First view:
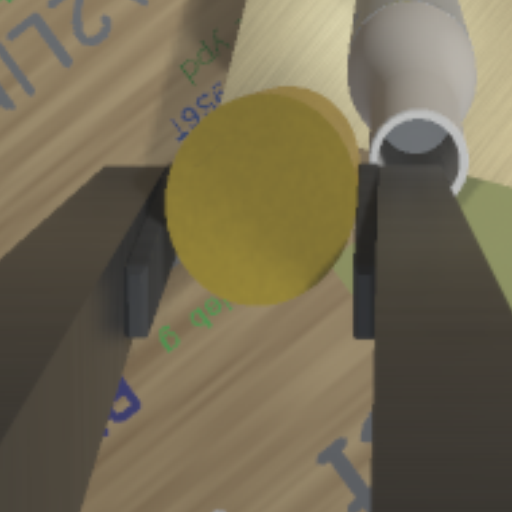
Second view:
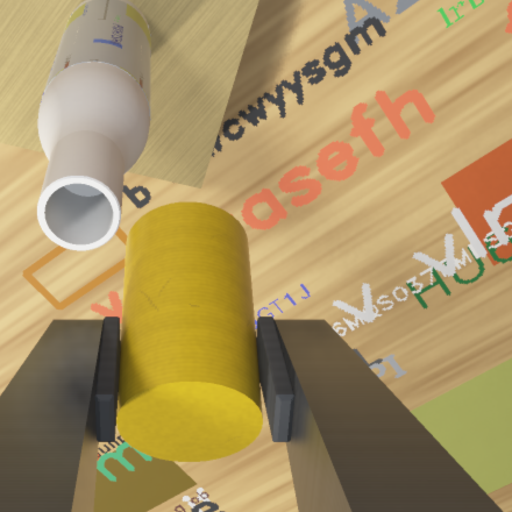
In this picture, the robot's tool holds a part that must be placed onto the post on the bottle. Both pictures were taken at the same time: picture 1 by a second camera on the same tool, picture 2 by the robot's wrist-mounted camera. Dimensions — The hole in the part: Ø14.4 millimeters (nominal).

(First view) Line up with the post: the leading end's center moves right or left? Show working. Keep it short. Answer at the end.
Leading end at (286, 165), post at (418, 161)
Gap along the axis ≈ 6.3 mm
Pushed straight on, it lands at (291, 145)
Its miss has a component of 128.3 px left
Scale that way ≈ 7.98 px/mm
Offset = 128.3 / 7.98 = 16.1 mm
Answer: right

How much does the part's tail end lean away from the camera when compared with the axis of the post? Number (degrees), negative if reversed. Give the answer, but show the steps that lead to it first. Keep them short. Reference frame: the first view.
Leading end at (286, 165)
30 mm back along its center line: (261, 195)
If it were straight, that would be at (254, 291)
The difference has a component of 90.8 px closer to the camera
At about 11.4 px/mm, that's 90.8 / 11.4 = 8.0 mm
Its tail end leans asin(8.0 / 30) = 15° that way, so its leading end points farther from the camera
Answer: -15

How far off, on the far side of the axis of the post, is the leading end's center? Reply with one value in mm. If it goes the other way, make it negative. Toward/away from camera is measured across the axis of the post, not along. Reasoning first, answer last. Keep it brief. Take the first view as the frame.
The first view: leading end at (286, 165), post at (418, 161)
The second view: leading end at (187, 246), post at (79, 214)
Let g be the gap along the axis, d the offset away from the first view's camera, and s the offset to the right in the first view
s ≈ -16.1 mm
In the first view it looks -0.7 mm out along the axis: 0.34 g + 0.93 d + 0.15 s = -0.7
In the second view it looks 1.7 mm out along the axis: 0.46 g - 0.88 d + 0.1 s = 1.7
Solving: g = 6.3 mm, d = -0.5 mm
Answer: -0.5
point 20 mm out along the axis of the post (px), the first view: (424, 232)
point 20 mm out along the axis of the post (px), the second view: (67, 285)
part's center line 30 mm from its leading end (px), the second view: (189, 421)
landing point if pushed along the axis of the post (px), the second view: (185, 225)
